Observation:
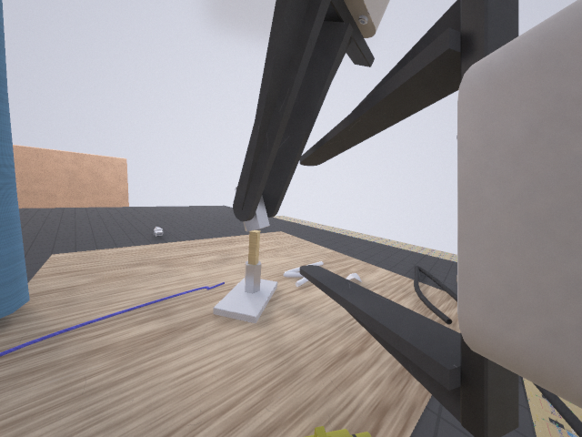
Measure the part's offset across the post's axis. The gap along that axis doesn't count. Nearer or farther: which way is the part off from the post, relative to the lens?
Nearer

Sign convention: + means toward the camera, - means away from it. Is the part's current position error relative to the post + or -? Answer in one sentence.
The error is +.

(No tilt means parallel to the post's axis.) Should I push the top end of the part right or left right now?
Right

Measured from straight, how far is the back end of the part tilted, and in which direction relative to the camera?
8°, away from the camera

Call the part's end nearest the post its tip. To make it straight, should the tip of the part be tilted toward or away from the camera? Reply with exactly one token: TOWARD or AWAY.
AWAY

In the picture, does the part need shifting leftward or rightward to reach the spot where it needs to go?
It needs shifting leftward.

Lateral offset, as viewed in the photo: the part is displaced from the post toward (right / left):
Right

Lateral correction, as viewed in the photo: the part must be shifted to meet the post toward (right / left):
Left
